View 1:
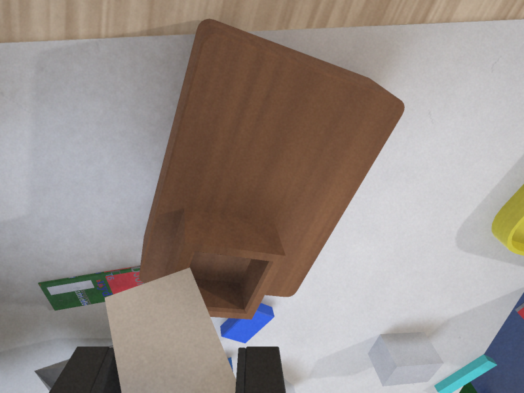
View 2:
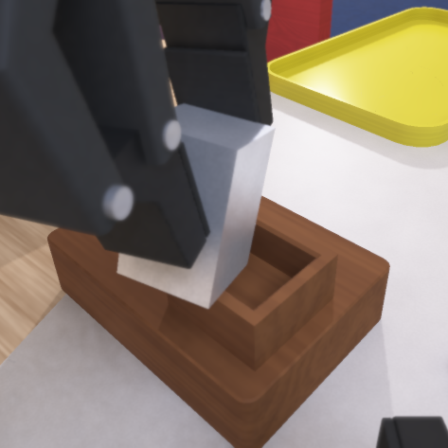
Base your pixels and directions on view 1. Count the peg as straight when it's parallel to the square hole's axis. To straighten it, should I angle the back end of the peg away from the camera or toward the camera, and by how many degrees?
Toward the camera, 5 degrees
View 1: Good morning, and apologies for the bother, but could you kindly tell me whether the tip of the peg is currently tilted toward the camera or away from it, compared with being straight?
Toward
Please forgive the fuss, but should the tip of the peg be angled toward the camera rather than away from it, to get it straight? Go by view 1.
No
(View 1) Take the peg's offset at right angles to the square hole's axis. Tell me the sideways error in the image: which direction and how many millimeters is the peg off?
Left, 20.8 mm
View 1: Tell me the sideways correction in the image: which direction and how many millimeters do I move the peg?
Right, 20.8 mm
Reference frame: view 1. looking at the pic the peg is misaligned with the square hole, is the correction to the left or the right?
to the right
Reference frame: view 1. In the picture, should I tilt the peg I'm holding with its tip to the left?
No
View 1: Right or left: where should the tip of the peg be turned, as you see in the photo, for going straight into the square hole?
right
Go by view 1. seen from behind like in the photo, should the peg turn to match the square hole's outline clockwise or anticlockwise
clockwise
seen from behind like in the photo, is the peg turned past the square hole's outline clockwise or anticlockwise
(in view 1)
anticlockwise
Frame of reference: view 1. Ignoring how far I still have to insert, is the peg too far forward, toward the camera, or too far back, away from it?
It's too far forward.
